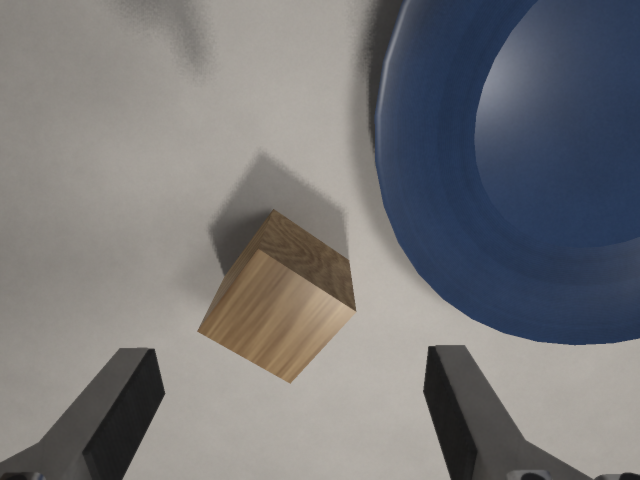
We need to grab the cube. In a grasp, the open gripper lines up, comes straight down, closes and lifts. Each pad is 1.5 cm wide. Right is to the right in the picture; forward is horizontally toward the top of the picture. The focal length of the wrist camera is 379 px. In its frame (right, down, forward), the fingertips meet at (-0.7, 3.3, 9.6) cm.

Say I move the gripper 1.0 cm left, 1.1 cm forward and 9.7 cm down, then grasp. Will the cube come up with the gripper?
No

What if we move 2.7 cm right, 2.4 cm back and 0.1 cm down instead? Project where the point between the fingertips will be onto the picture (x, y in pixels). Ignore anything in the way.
(392, 434)

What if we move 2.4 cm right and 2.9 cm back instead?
(378, 450)
